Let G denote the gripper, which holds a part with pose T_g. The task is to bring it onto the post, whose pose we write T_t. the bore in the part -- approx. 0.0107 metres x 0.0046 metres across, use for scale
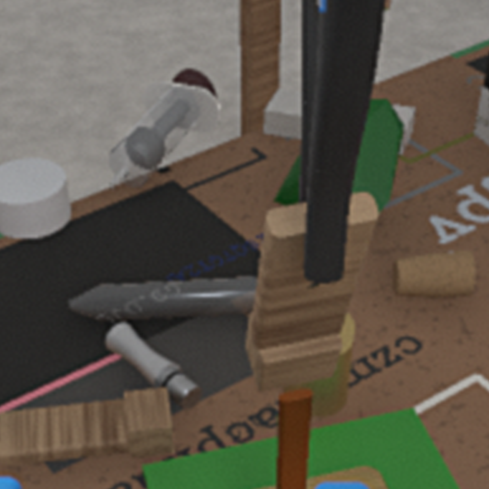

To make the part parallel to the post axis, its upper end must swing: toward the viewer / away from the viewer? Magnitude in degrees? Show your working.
Lower end at [289, 360]
30 mm back along its center line: [302, 300]
If it were straight, that would be at [292, 269]
The difference has a component of 25.1 px toward the viewer
At about 2.57 px/mm, that's 25.1 / 2.57 = 9.8 mm
Its upper end leans asin(9.8 / 30) = 19° that way, so its lower end points away from the viewer
Answer: 19° away
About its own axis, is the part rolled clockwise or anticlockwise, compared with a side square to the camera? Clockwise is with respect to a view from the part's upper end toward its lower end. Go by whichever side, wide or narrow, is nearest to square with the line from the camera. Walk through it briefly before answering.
Across its lower end, its midline runs from [251, 367] to [326, 352]
Square to the camera, that would run from [251, 352] to [327, 368]
So it's rolled about 27° anticlockwise
Answer: anticlockwise
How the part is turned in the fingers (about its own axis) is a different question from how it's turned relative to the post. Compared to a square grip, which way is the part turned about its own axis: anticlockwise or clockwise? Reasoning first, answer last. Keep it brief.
Across its lower end, its midline runs from [251, 367] to [326, 352]
Square in the fingers, that would run from [250, 359] to [328, 361]
So it's rolled about 14° anticlockwise
Answer: anticlockwise
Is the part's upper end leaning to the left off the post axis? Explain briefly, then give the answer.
Lower end at [289, 360]
30 mm back along its center line: [302, 300]
If it were straight, that would be at [292, 269]
The difference has a component of 11.4 px to the right
At about 4.12 px/mm, that's 11.4 / 4.12 = 2.8 mm
Its upper end leans asin(2.8 / 30) = 5° that way, so its lower end points to the left
Answer: no
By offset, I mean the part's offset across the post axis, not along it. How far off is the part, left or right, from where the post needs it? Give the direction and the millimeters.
2.2 mm left
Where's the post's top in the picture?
[295, 395]
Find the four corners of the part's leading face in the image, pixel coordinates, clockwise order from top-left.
[244, 343], [319, 329], [334, 377], [258, 392]
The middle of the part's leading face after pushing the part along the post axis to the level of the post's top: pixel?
[287, 397]
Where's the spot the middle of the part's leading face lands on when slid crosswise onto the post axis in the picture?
[297, 358]
